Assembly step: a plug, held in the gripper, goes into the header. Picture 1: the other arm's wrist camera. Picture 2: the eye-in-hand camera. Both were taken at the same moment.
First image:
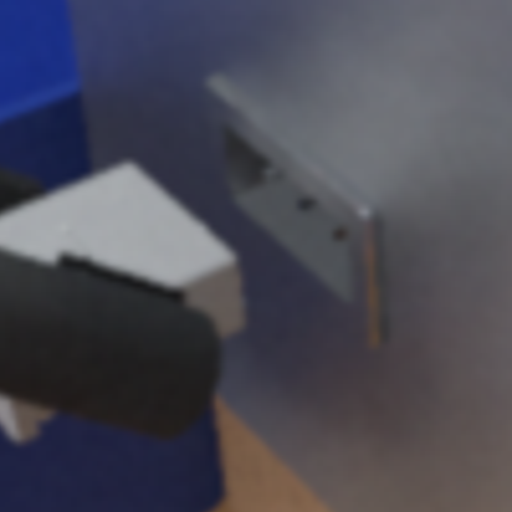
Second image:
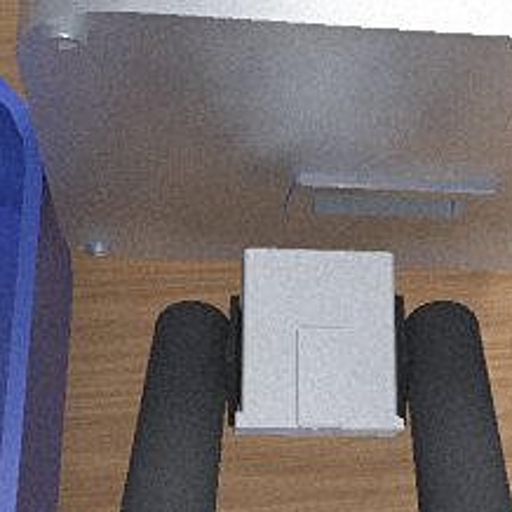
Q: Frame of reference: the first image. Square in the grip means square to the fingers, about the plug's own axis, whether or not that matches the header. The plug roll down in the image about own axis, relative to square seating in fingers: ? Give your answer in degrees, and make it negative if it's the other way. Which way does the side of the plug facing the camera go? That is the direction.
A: 6
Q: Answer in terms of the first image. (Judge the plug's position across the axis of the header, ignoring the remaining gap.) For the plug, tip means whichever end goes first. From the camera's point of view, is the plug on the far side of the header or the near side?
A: The far side
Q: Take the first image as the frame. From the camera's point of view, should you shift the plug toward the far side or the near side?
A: The near side
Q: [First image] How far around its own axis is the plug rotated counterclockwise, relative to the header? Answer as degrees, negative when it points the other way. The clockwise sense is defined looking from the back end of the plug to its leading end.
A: 2
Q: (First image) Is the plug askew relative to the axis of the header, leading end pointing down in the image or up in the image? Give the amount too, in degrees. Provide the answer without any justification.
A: 0 degrees
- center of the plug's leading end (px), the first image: (187, 243)
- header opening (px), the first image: (286, 211)
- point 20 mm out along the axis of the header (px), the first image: (95, 293)
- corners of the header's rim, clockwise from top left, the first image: (222, 120), (347, 227), (352, 307), (230, 197)
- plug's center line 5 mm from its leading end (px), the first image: (141, 262)
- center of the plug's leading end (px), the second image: (317, 256)
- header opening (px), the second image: (388, 206)
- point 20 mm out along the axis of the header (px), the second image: (391, 347)
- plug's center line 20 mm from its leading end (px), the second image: (317, 397)
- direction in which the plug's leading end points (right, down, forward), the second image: [0.00, -0.95, 0.30]
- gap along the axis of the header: 0.6 cm
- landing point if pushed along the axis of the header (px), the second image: (317, 216)
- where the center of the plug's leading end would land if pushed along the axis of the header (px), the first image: (240, 220)
